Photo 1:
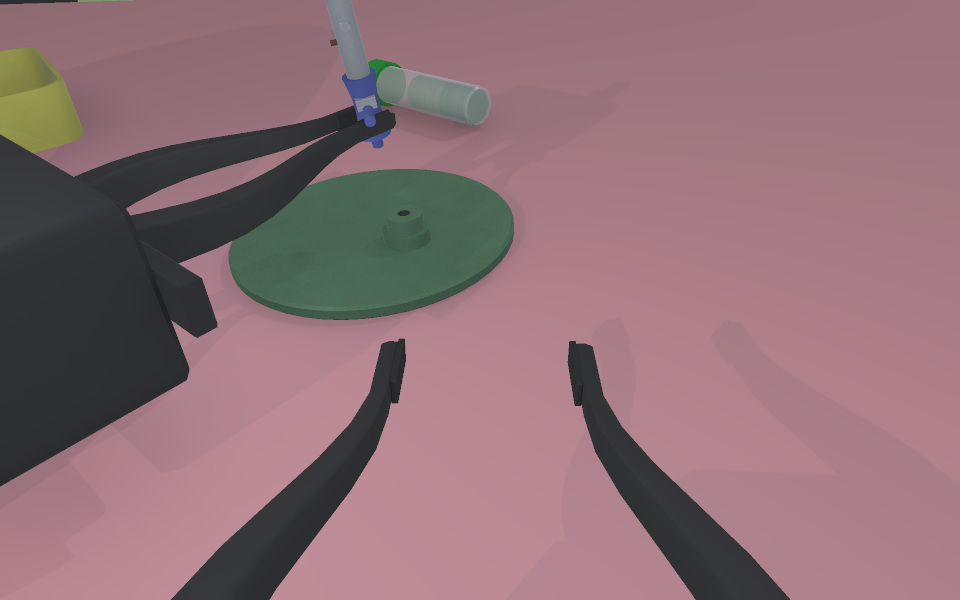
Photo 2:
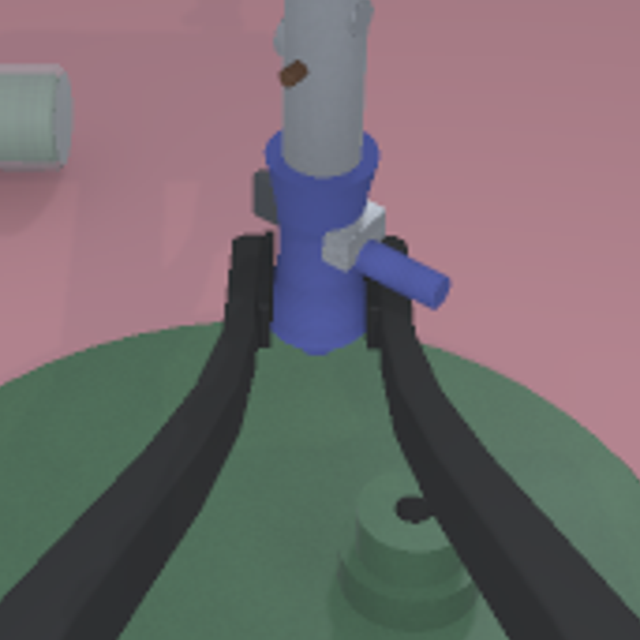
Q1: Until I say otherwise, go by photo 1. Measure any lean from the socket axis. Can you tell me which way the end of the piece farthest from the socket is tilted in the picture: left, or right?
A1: Left
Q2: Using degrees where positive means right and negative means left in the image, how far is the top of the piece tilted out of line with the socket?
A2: -5.9°
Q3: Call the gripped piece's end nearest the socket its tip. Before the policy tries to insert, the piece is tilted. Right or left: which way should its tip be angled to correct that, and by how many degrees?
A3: Left, 5.9 degrees
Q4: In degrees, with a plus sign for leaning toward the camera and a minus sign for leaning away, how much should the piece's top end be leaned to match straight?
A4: -5.0°
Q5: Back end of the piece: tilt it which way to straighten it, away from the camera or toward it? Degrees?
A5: Away from the camera, 5.0°
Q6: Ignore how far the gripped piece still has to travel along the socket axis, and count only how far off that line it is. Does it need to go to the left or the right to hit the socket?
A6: right
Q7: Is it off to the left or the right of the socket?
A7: left
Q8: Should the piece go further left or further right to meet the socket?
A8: right
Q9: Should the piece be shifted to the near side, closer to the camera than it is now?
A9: Yes
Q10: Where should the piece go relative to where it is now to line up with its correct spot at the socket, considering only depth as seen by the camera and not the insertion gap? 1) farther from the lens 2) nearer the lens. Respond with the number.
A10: 2
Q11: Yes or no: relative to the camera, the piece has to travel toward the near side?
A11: Yes
